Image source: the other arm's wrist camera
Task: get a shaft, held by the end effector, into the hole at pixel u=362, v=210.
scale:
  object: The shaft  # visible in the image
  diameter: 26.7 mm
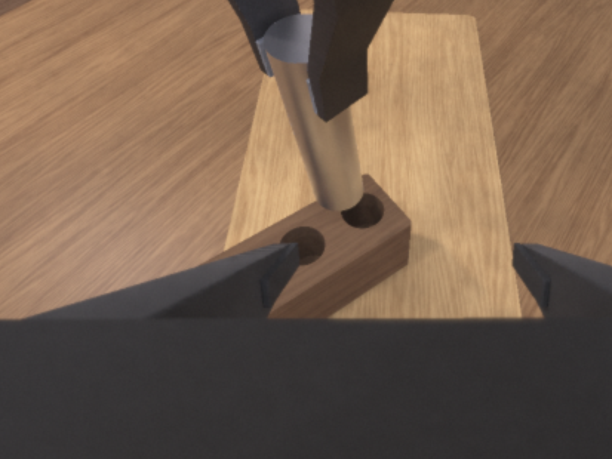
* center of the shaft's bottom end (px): (338,190)
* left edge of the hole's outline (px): (340,212)
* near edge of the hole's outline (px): (365,228)
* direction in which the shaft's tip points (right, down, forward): [-0.01, 0.47, 0.88]
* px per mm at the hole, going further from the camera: 1.3
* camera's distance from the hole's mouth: 27.2 cm
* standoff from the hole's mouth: 34.5 mm
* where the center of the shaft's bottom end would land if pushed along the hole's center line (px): (344,225)
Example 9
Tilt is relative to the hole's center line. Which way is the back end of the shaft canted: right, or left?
It's canted left.
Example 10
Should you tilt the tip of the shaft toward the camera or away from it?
toward
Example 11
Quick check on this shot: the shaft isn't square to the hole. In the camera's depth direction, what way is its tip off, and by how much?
Away from the camera, 2°
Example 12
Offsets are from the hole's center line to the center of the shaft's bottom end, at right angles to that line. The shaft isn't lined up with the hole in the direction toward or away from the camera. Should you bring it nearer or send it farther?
Farther
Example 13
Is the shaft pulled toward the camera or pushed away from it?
pulled
